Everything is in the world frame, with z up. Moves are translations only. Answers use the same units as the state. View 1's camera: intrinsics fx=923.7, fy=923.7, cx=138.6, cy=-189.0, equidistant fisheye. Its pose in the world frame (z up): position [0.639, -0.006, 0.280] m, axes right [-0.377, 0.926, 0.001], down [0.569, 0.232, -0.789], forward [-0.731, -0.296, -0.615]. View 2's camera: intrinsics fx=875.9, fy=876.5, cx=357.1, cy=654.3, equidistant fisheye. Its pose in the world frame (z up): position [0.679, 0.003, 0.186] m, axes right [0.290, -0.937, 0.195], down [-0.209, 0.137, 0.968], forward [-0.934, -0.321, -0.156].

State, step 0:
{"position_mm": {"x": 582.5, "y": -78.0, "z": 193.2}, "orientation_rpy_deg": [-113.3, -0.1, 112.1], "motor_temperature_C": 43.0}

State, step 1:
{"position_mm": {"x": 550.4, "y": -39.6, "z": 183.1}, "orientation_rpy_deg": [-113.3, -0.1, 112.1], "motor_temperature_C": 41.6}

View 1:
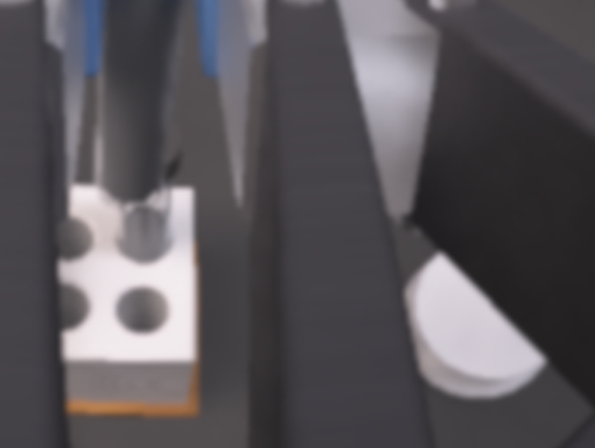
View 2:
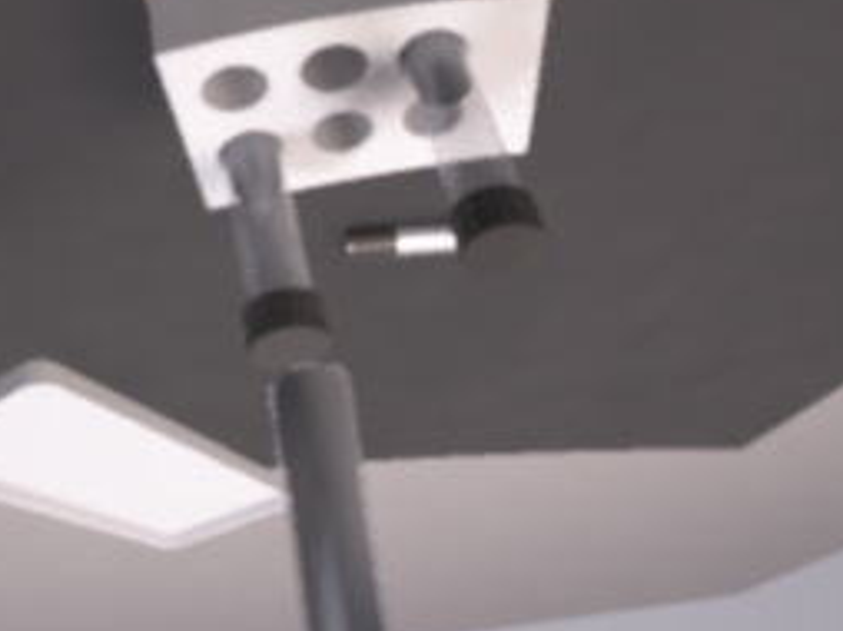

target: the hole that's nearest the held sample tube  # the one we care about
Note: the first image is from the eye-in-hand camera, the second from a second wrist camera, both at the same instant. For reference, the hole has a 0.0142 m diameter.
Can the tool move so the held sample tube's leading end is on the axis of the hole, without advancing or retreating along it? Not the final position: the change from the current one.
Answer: {"x": -2.6, "y": 2.1, "z": 0.0}
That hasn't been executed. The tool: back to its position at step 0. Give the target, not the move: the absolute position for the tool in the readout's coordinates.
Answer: {"x": 582.5, "y": -78.0, "z": 193.2}
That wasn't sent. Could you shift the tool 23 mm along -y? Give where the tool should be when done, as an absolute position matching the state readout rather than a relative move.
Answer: {"x": 550.4, "y": -62.6, "z": 183.1}
